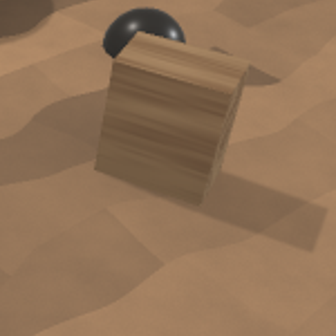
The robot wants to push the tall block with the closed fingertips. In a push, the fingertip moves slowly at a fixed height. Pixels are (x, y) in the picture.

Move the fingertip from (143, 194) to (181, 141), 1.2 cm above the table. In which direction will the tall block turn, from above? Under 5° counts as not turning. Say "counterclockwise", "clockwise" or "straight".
counterclockwise
